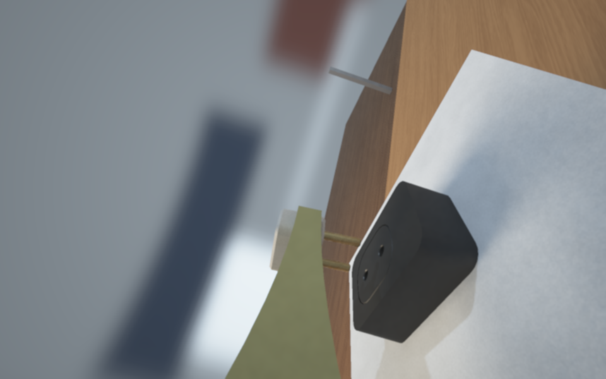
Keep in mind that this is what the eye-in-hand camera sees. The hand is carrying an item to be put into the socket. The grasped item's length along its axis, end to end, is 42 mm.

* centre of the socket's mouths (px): (373, 263)
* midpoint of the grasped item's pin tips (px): (354, 256)
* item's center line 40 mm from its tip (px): (278, 239)
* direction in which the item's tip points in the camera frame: [0.98, 0.21, 0.02]
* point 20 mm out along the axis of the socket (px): (335, 252)
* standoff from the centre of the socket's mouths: 9.8 mm
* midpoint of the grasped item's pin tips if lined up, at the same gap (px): (355, 258)
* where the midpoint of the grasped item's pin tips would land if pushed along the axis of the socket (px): (372, 261)
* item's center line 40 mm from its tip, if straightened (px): (280, 233)
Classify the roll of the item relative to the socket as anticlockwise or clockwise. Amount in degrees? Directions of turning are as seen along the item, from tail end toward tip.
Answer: clockwise, 1°
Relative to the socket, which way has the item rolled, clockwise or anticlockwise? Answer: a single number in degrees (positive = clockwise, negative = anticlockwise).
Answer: 1
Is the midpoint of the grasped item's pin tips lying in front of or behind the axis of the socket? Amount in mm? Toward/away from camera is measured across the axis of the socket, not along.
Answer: behind, 1.3 mm
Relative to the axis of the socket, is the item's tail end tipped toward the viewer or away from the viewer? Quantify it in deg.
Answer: away, 3°
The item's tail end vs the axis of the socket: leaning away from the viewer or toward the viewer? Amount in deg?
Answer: away, 3°
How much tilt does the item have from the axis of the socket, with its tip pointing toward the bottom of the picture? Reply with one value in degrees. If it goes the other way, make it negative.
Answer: -5
